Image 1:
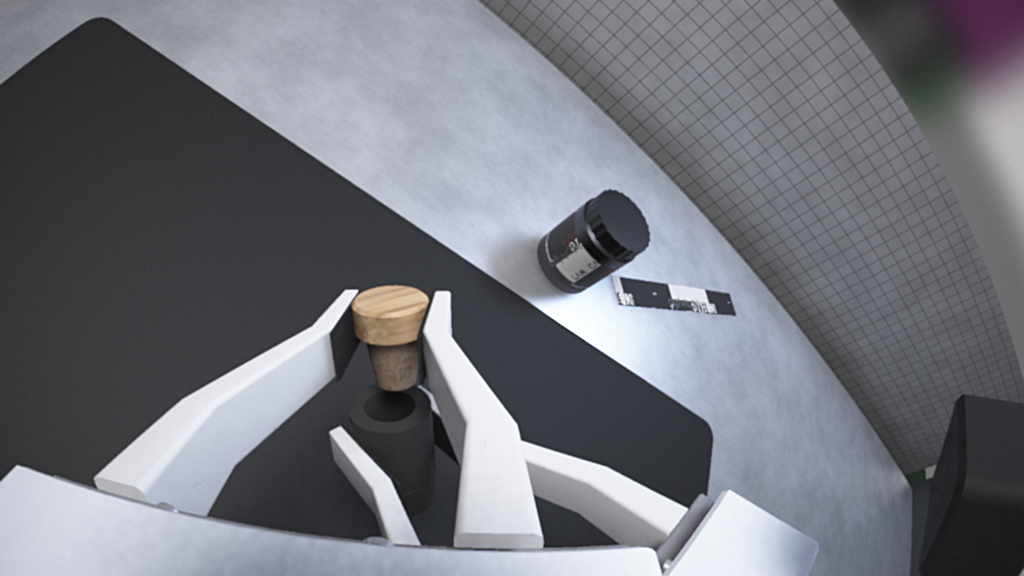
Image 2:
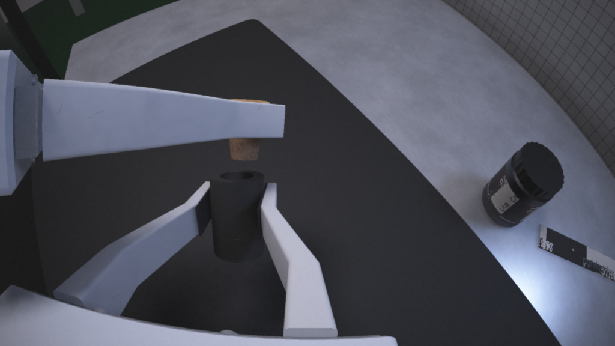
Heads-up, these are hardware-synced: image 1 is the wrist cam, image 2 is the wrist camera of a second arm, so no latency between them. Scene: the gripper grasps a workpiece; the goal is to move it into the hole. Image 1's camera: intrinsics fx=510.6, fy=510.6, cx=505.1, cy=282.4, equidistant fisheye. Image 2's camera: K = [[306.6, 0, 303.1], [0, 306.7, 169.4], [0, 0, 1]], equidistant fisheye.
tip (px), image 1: [396, 379]
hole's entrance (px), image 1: [389, 405]
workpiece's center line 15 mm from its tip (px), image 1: [392, 337]
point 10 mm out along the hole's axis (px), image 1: [386, 380]
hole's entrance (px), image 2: [236, 175]
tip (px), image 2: [244, 158]
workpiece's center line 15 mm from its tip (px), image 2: [245, 127]
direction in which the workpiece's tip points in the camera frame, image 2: [-0.07, 0.98, 0.16]
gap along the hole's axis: 9 mm
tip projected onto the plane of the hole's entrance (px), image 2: [244, 175]
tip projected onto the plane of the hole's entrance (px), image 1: [398, 401]

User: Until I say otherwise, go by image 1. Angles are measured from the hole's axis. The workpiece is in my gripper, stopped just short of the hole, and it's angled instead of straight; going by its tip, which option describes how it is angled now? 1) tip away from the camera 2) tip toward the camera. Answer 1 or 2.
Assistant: 2

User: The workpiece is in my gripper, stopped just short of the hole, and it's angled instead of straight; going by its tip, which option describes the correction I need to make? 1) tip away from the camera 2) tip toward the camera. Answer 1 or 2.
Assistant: 1

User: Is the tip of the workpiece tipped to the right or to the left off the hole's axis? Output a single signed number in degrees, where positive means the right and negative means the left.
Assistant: -0.2

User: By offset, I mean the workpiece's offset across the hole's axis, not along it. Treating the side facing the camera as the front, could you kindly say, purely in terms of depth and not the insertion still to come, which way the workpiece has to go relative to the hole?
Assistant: Toward the front

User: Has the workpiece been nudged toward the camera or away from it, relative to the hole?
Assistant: Away from it
